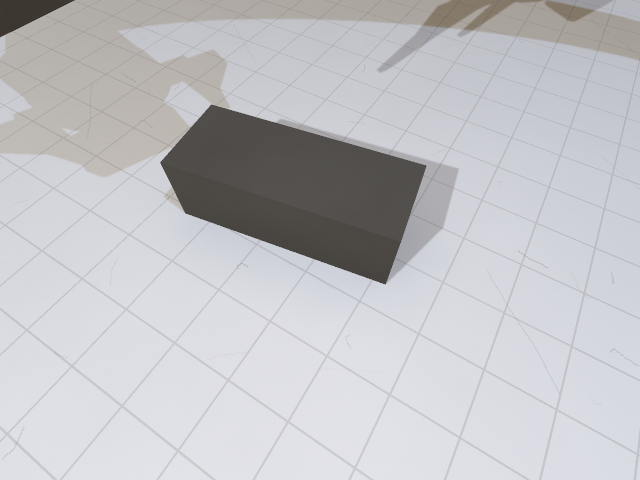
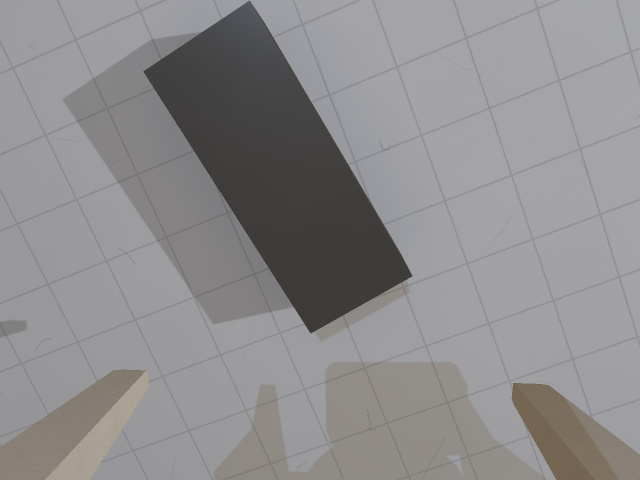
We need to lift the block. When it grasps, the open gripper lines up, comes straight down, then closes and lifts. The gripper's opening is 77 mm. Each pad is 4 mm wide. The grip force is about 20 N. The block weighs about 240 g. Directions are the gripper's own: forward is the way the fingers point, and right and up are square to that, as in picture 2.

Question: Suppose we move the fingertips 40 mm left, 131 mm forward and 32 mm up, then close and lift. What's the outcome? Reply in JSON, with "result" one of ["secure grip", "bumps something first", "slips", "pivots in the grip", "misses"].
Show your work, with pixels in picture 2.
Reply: Open fingertips: [155, 174] and [330, 178]
Their height above the table: 26 mm
Way in: a finger hits the block at [343, 178].
Answer: {"result": "bumps something first"}

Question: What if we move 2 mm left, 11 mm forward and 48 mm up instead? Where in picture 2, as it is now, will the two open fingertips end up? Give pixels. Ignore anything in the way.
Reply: [147, 150] and [507, 159]

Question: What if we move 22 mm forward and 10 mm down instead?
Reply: [179, 373] and [480, 384]

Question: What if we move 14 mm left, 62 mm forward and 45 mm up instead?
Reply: [166, 151] and [417, 157]
